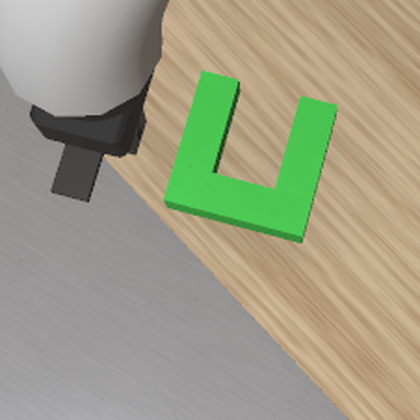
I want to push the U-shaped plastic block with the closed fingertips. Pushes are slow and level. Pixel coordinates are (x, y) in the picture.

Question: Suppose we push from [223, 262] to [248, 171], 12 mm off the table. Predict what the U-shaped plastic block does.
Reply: It slides along with almost no turn.
